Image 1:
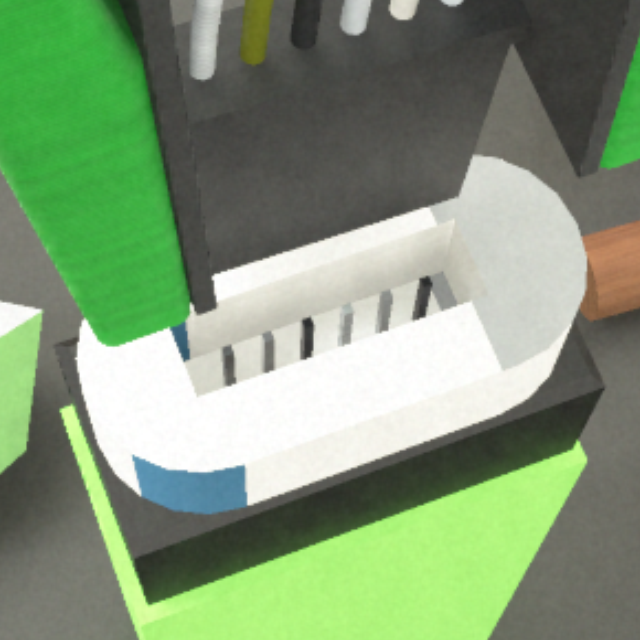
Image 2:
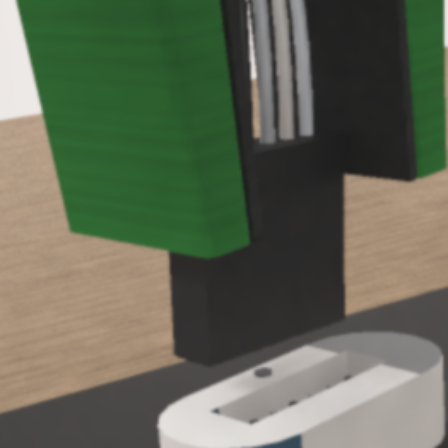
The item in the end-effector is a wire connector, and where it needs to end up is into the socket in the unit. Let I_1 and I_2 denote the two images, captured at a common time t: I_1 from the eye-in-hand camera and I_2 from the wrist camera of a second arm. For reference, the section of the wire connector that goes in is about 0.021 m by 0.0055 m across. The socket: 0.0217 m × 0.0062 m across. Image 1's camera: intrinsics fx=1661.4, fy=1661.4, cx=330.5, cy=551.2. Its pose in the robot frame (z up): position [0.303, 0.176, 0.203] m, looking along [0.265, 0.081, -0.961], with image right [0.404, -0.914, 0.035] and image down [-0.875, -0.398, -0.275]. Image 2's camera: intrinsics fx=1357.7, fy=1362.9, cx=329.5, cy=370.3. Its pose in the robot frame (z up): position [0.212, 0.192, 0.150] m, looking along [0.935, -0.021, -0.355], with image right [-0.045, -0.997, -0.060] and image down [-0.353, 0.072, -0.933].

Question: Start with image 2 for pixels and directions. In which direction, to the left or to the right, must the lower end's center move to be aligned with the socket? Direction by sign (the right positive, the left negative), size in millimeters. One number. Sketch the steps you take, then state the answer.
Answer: Lower end at (262, 338), socket at (302, 385)
Gap along the axis ≈ 4.2 mm
Pushed straight in, it lands at (265, 374)
Its miss has a component of 35.5 px to the left
Scale that way ≈ 9.16 px/mm
Offset = 35.5 / 9.16 = 3.9 mm
Answer: 3.9
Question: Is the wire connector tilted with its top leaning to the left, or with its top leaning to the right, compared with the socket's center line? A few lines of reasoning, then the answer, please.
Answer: Lower end at (262, 338)
20 mm back along its center line: (257, 156)
If it were straight, that would be at (247, 157)
The difference has a component of 9.6 px to the right
At about 9.59 px/mm, that's 9.6 / 9.59 = 1.0 mm
Its top leans asin(1.0 / 20) = 3° that way, so its lower end points to the left
Answer: right
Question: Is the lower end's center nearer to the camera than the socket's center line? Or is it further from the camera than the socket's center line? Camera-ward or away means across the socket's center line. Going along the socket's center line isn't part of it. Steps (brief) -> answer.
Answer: Image 2: lower end at (262, 338), socket at (302, 385)
Image 1: lower end at (301, 209), socket at (328, 306)
Let g be the gap along the axis, d the offset away from image 2's camera, and s the offset to the right in image 2
s ≈ -3.9 mm
In image 2 it looks 5.3 mm out along the axis: 0.93 g + 0.36 d + 0.01 s = 5.3
In image 1 it looks 6.4 mm out along the axis: 0.41 g + 0.86 d - 0.29 s = 6.4
Solving: g = 4.1 mm, d = 4.2 mm
Answer: further
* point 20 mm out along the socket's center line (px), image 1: (339, 162)
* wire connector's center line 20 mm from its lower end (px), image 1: (326, 43)
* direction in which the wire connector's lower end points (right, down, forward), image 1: [-0.09, 0.27, 0.96]
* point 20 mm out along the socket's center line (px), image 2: (289, 203)
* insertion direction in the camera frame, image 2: [0.06, 0.93, 0.36]
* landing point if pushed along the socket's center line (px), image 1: (300, 237)
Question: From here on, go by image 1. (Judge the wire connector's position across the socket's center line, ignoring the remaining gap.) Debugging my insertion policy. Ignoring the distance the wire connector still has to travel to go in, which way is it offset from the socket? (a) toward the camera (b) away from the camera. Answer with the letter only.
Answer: b
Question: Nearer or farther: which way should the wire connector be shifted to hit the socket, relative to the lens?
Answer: Nearer
